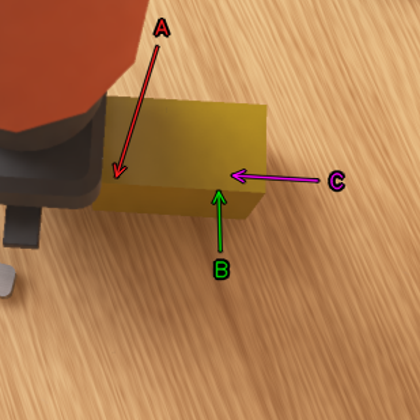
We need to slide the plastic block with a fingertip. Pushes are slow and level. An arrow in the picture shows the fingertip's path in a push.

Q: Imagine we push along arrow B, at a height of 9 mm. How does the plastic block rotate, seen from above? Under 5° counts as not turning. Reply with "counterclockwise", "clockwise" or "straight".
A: counterclockwise
